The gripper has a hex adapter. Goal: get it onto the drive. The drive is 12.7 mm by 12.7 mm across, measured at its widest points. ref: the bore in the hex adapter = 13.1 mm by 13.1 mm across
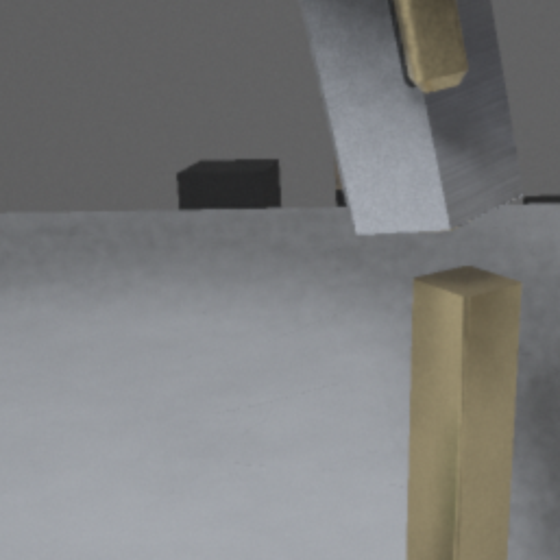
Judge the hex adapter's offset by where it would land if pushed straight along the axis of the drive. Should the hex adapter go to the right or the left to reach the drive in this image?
The right

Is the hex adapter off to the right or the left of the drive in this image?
The left

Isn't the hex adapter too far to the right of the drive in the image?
No

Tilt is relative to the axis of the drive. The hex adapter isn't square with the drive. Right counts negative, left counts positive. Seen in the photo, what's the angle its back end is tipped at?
12°

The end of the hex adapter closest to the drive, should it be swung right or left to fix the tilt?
It should be swung left.

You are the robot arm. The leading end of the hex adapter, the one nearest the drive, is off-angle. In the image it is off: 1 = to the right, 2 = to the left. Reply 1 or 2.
1

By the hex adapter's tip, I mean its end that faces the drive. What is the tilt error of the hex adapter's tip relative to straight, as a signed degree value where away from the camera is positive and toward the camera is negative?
+7°

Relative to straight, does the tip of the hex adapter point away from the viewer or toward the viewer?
away

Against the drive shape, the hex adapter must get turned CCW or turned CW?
CCW

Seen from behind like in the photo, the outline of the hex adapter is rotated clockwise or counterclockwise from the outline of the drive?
clockwise
